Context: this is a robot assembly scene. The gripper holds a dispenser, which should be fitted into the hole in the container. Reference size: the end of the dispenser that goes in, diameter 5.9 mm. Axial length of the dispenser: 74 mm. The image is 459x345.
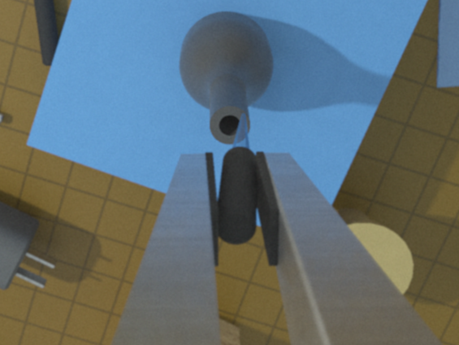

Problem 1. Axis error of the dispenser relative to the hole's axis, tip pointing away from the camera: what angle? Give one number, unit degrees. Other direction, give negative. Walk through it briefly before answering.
Tip at (243, 114)
50 mm back along its center line: (238, 183)
If it were straight, that would be at (251, 179)
The difference has a component of 2.9 px farther from the camera
At about 3.79 px/mm, that's 2.9 / 3.79 = 0.8 mm
Its back end leans asin(0.8 / 50) = 1° that way, so its tip points closer to the camera
So: -1
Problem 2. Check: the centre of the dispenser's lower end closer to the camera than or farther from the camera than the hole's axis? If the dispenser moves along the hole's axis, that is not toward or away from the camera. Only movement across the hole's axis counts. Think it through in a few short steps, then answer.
Tip at (243, 114), hole at (229, 125)
Gap along the axis ≈ 1.1 mm
Pushed straight in, it lands at (243, 113)
Its miss has a component of 10.5 px closer to the camera
Scale that way ≈ 3.1 px/mm
Offset = 10.5 / 3.1 = 3.4 mm
So: closer
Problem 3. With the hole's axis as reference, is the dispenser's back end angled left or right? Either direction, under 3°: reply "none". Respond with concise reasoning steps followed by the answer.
Tip at (243, 114)
50 mm back along its center line: (238, 183)
If it were straight, that would be at (251, 179)
The difference has a component of 12.8 px left
At about 4.12 px/mm, that's 12.8 / 4.12 = 3.1 mm
Its back end leans asin(3.1 / 50) = 4° that way, so its tip points right
So: left
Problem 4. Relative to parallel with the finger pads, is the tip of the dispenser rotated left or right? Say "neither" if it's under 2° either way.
right
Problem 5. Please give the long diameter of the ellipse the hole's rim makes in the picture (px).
22 px
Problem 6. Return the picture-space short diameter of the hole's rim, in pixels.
21 px
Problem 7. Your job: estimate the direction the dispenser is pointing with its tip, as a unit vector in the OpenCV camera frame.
[0.12, -0.34, 0.93]
